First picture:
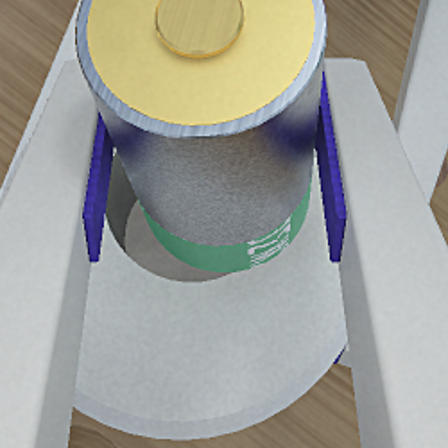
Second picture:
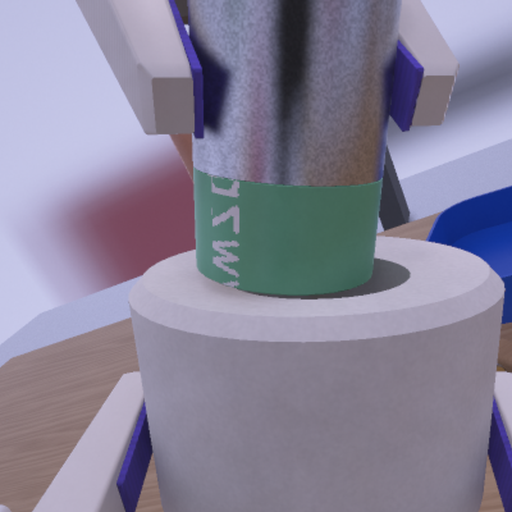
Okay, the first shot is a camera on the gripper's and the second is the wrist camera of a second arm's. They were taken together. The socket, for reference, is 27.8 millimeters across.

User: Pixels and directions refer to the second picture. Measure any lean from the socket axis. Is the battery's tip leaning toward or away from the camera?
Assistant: It's leaning away from the camera.
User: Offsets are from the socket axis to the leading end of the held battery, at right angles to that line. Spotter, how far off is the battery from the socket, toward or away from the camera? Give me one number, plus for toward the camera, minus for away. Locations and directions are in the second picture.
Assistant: +1.5 mm
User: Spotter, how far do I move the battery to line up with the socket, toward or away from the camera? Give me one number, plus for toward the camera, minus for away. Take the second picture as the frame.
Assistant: -1.5 mm
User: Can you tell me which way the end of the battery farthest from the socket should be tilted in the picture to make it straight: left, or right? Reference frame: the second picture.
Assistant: Left
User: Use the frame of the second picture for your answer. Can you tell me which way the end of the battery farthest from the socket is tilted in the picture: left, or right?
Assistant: Right
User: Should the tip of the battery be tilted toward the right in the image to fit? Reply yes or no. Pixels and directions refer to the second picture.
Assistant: yes
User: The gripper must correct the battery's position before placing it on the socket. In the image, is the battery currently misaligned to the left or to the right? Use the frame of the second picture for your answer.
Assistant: To the left
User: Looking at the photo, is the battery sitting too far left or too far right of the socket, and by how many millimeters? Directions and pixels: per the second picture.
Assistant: Too far left, 5.0 mm
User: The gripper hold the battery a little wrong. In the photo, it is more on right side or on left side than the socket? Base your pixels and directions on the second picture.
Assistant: Left side
